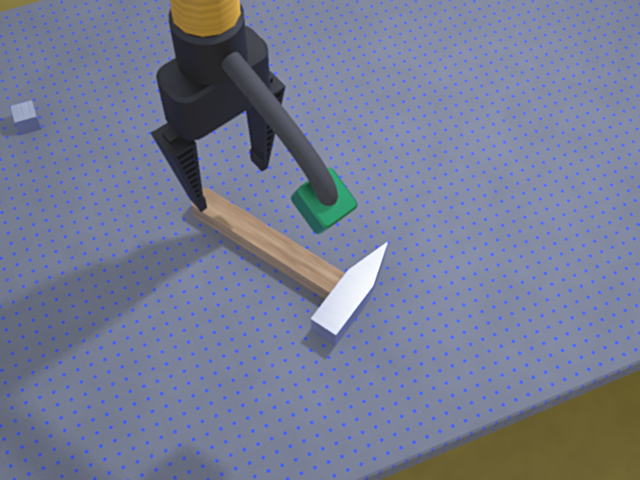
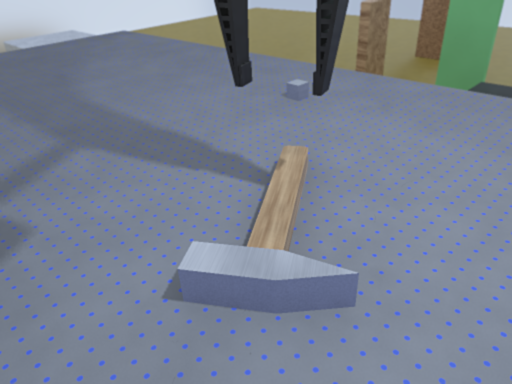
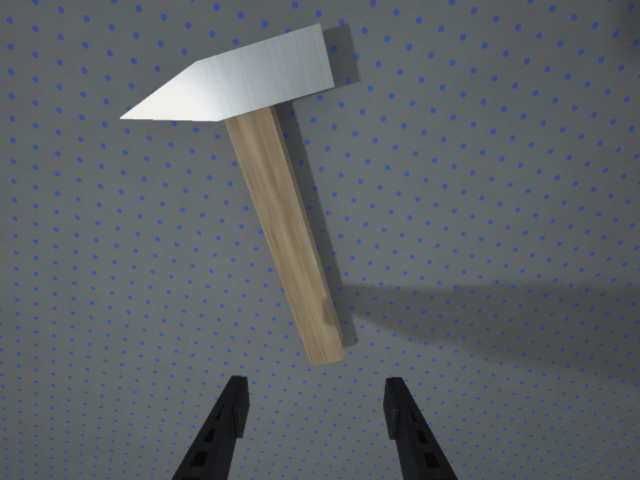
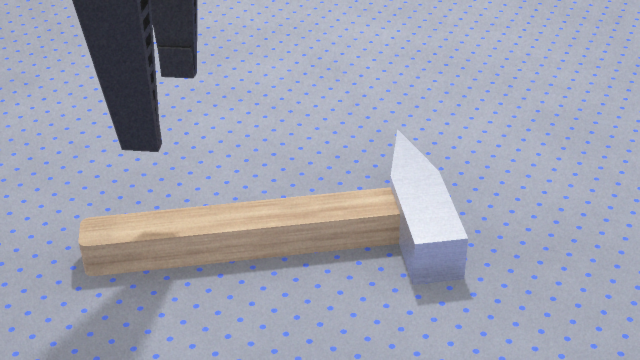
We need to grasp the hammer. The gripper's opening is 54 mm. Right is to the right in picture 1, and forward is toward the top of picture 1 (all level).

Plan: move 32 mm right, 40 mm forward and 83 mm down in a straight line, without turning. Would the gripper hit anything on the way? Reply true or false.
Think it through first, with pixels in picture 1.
Path of the gripper's tip: (229, 183) to (273, 196)
Height above the table: 85 mm to 2 mm
After 80 mm, a finger hits the hammer at (235, 205).
Answer: true
